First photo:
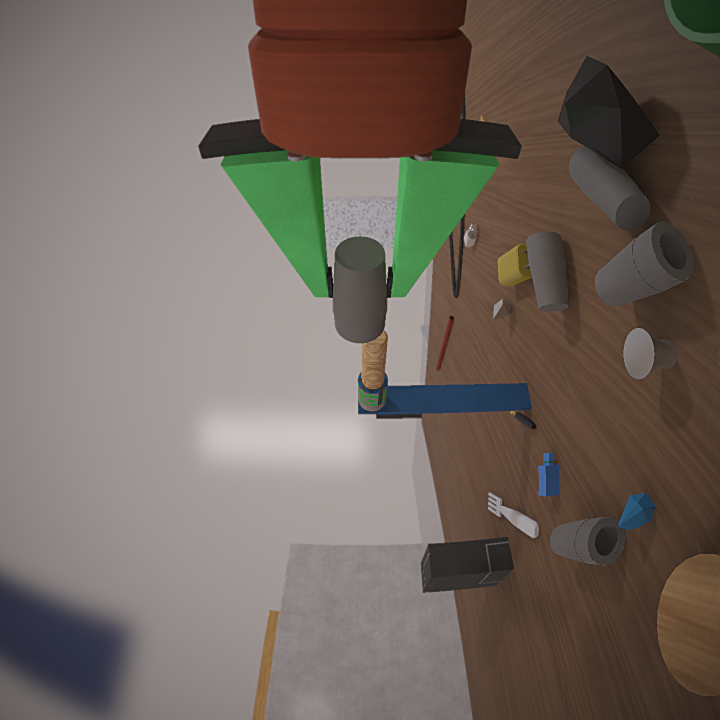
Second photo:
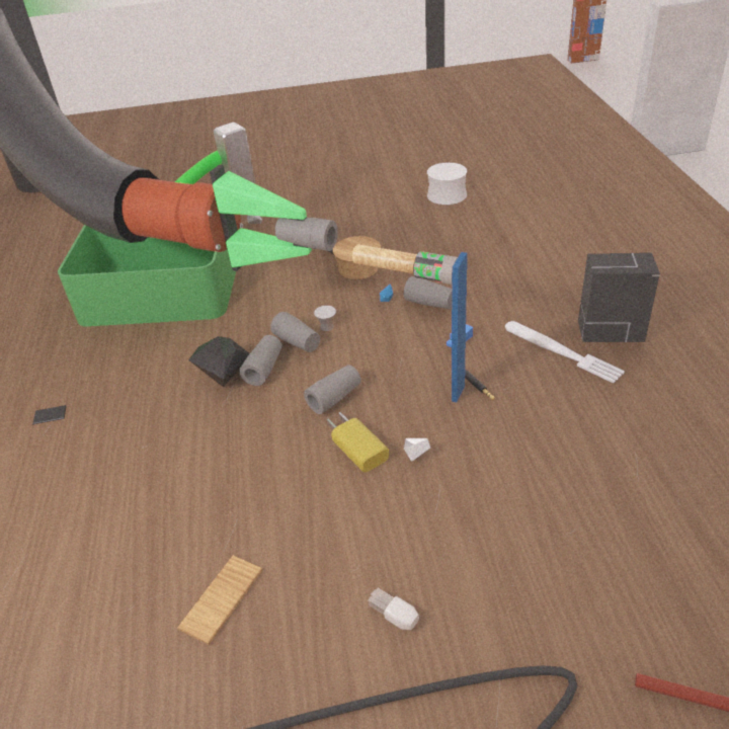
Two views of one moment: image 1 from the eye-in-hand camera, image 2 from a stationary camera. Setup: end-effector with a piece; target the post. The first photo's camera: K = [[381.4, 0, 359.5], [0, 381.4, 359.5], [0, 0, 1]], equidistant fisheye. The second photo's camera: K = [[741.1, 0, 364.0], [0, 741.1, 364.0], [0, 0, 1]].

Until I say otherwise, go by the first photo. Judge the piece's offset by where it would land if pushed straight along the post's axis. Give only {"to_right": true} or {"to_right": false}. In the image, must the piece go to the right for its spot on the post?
{"to_right": true}
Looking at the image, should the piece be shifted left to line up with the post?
No
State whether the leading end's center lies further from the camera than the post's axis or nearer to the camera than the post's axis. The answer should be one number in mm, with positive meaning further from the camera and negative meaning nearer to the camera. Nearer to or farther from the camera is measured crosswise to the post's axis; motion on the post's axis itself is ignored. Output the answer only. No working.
-8
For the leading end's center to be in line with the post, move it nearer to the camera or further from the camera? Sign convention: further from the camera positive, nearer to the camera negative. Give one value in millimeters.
+8
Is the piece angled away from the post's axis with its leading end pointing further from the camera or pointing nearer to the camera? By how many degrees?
0 degrees
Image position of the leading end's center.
[360, 322]
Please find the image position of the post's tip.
[374, 336]
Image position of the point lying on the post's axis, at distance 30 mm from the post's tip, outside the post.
[375, 304]
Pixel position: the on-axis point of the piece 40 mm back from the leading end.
[360, 268]
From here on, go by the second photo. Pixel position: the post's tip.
[355, 253]
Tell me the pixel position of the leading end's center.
[331, 235]
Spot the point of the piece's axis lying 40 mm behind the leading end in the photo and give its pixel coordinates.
[290, 229]
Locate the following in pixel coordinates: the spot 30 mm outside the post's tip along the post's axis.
[323, 248]
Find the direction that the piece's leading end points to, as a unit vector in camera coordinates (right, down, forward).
[0.91, 0.20, -0.36]
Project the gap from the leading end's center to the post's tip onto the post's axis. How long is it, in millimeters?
26 mm
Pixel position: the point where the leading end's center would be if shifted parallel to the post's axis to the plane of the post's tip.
[358, 240]
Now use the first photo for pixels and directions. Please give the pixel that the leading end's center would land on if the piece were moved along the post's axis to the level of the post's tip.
[360, 348]
